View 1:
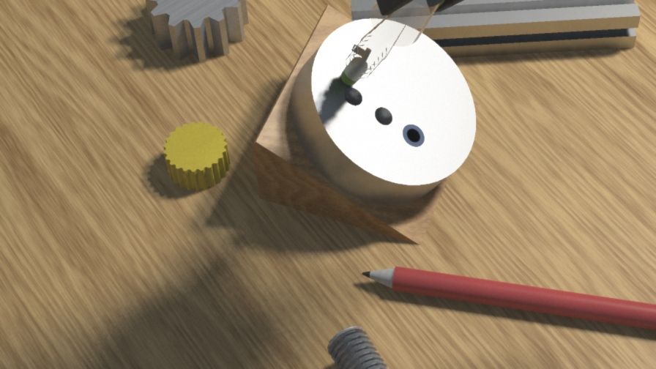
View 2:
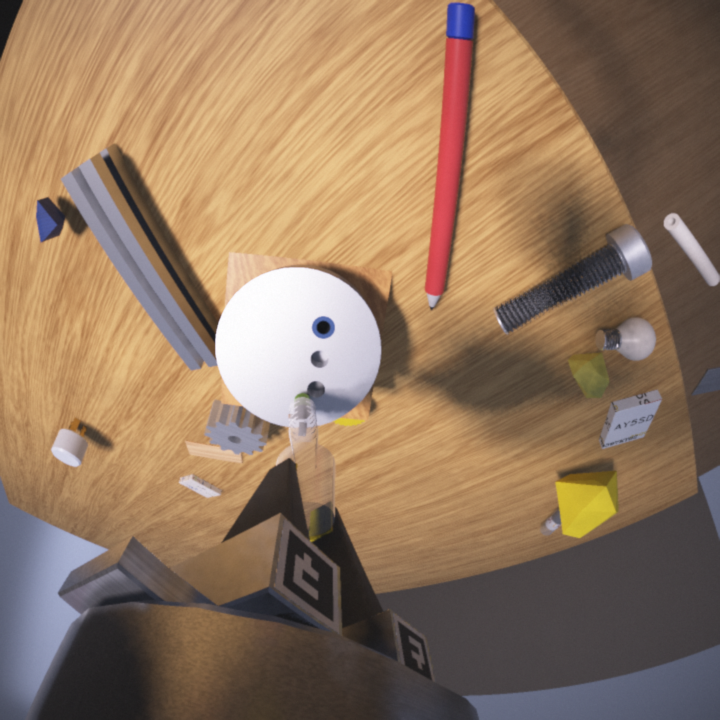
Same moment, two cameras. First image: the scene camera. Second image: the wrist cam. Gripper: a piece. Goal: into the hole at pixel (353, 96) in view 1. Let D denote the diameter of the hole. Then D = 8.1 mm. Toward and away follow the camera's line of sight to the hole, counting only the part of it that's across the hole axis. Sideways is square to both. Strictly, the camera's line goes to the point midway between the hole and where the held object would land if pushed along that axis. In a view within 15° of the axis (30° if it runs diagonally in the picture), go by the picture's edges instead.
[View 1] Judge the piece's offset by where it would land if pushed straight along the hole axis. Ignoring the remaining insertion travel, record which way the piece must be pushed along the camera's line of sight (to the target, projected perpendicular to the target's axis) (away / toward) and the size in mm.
Toward, 4.3 mm
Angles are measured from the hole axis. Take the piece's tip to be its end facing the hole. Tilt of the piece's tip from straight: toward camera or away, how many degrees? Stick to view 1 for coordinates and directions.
Away, 6.5°
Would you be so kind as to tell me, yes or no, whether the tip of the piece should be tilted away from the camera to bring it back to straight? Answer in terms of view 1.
No
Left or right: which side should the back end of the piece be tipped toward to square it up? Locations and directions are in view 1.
Right
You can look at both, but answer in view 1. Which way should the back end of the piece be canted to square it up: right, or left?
It should be canted right.
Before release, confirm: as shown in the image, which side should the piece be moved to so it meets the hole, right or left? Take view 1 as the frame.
Right
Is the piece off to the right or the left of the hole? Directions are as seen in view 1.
It's off to the left.
